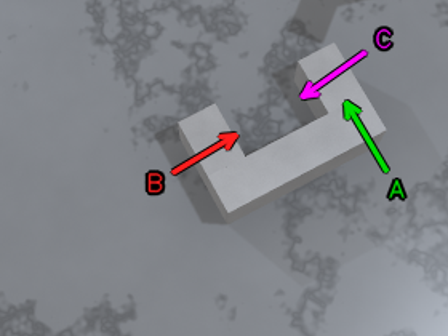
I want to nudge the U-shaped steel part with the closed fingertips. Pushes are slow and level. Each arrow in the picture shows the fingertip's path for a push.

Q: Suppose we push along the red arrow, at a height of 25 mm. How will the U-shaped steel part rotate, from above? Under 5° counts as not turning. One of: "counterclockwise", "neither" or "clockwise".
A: clockwise
